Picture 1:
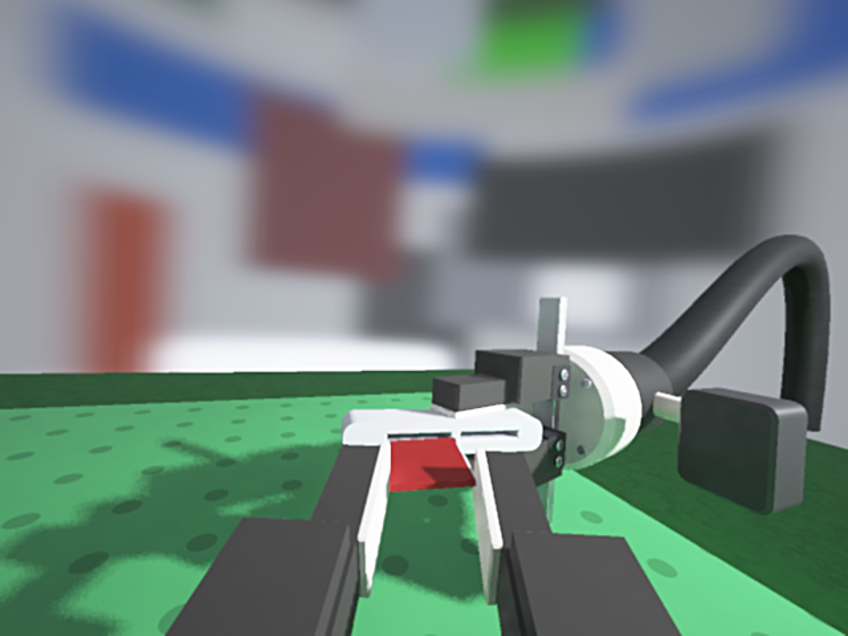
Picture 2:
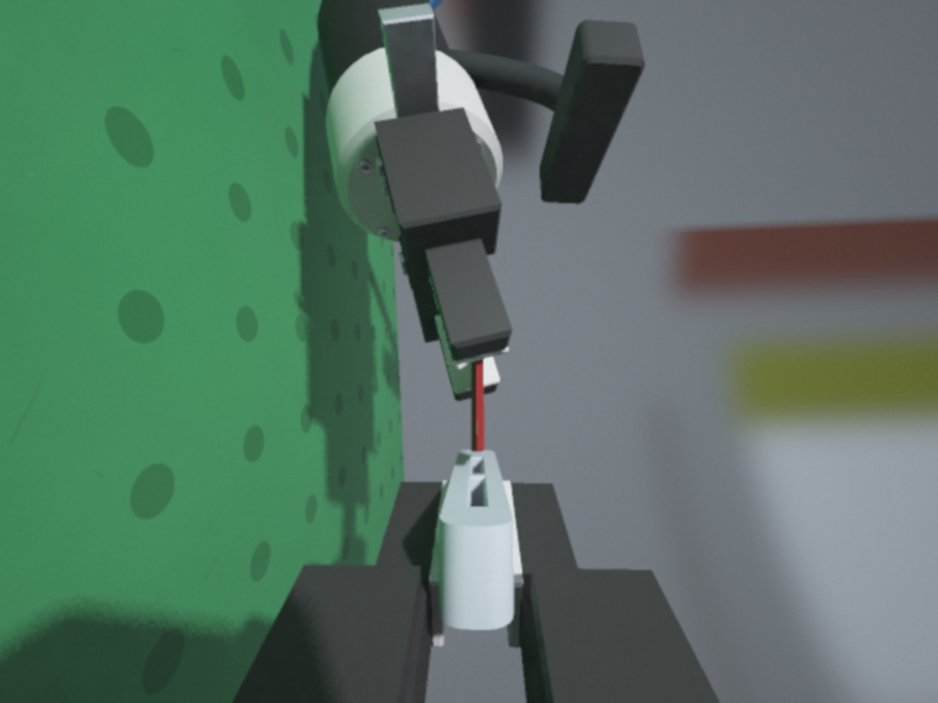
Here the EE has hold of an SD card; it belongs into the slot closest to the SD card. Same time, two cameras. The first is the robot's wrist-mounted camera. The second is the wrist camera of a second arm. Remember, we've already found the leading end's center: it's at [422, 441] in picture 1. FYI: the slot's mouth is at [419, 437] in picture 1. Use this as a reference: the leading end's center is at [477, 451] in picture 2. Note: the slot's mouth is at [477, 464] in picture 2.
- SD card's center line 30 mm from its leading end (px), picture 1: [433, 482]
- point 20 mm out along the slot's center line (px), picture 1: [435, 460]
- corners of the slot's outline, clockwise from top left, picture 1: [387, 435], [450, 433], [450, 440], [386, 443]
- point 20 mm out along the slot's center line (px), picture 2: [477, 397]
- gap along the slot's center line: 3.8 mm
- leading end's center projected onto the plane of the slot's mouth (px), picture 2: [477, 464]
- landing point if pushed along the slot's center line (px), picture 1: [419, 437]
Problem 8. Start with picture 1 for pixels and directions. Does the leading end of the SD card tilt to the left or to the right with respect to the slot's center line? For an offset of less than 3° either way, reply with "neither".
right
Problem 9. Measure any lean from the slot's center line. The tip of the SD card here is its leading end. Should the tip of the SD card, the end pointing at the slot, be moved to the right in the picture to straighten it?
No
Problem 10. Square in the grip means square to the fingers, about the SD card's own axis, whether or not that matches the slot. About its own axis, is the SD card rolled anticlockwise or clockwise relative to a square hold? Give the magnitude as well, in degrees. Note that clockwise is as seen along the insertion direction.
anticlockwise, 2.3°
